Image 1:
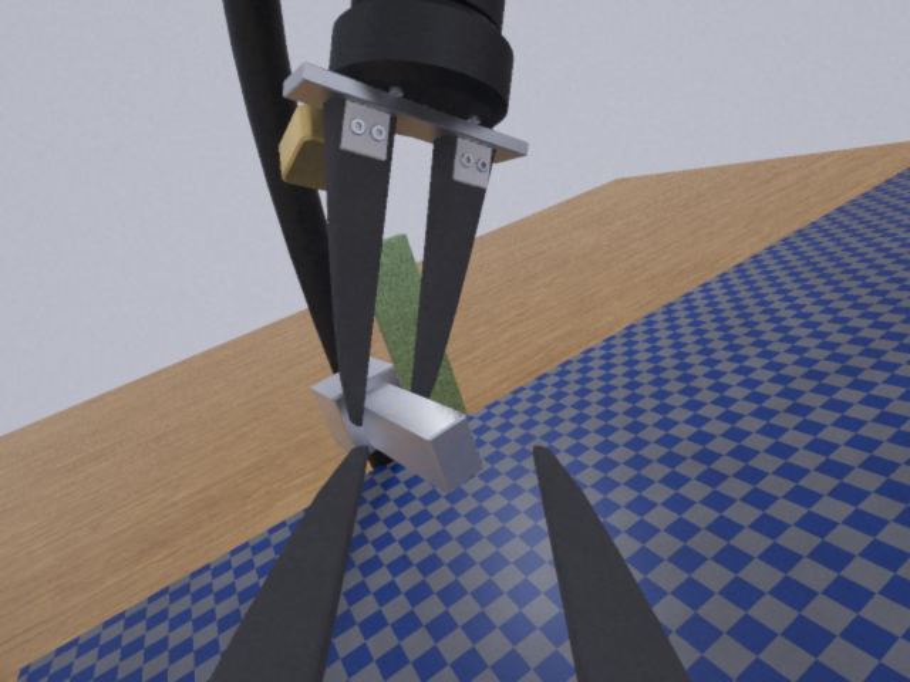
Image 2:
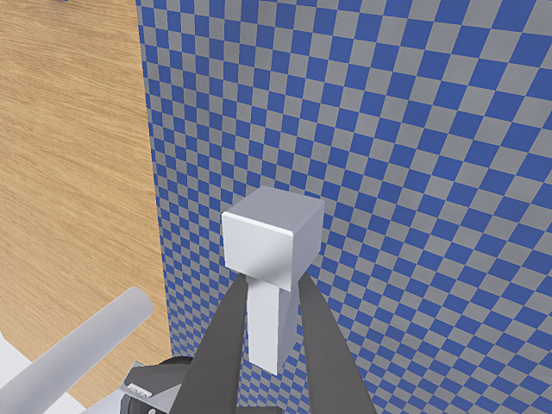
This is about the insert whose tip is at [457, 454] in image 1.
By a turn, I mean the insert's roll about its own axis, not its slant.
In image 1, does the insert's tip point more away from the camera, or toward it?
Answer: Toward

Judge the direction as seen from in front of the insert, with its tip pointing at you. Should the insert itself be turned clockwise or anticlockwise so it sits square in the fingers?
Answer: Clockwise

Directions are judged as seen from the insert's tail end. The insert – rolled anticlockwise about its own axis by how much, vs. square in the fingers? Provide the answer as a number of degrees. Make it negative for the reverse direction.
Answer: -29
